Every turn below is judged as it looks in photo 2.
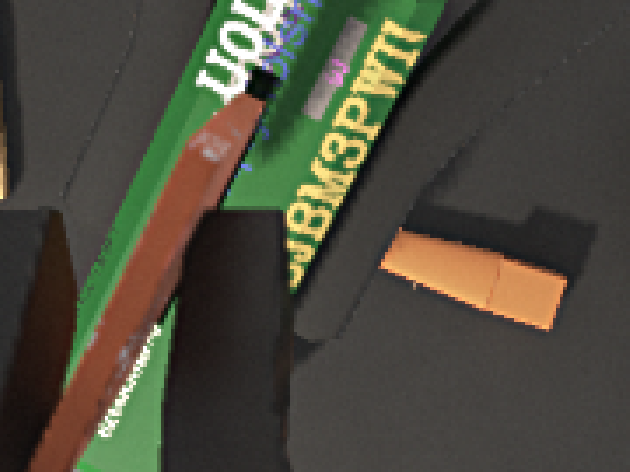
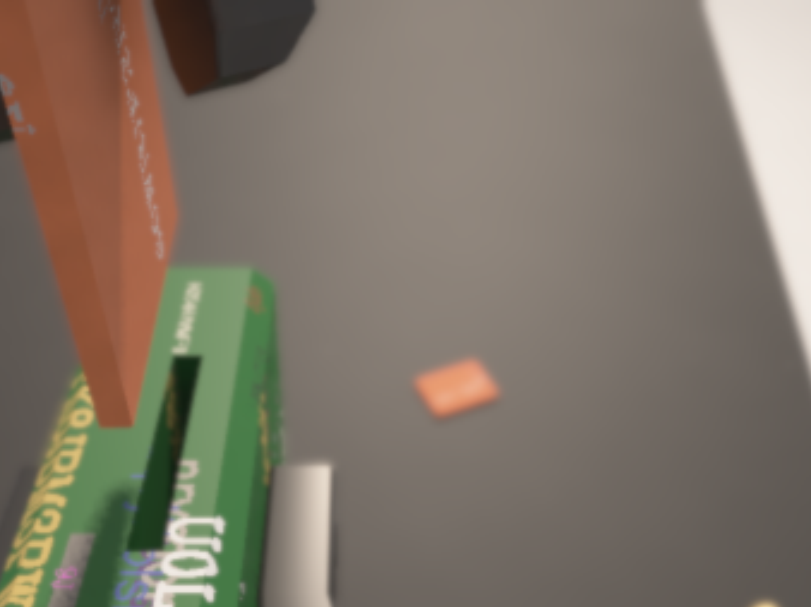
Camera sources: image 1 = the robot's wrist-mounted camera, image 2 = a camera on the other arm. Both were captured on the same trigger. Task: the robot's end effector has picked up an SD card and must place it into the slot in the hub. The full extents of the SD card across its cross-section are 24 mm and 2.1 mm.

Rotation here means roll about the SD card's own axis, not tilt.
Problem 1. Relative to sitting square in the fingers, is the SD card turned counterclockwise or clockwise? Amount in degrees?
28 degrees clockwise
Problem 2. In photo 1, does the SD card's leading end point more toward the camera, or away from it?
Away
